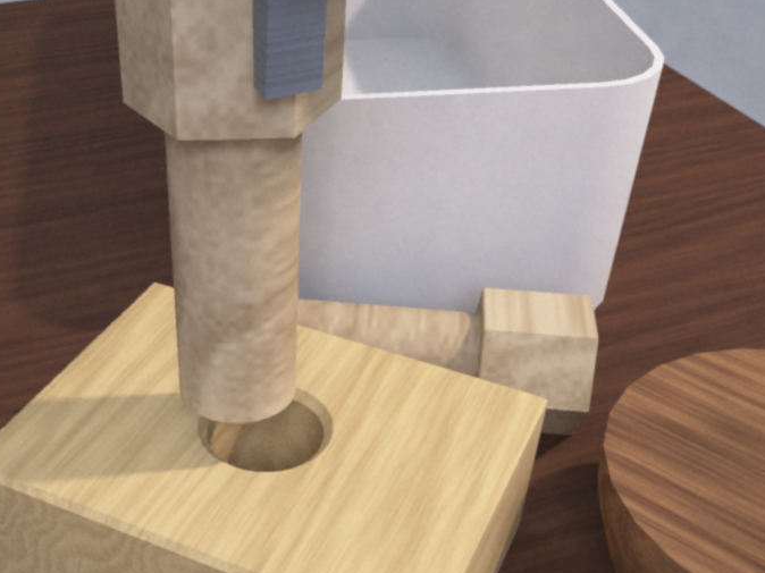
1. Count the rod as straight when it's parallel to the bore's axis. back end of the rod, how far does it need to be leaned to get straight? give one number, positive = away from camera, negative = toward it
-3°
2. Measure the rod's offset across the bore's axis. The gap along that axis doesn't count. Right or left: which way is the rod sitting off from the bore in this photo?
left
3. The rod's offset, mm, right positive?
-6 mm
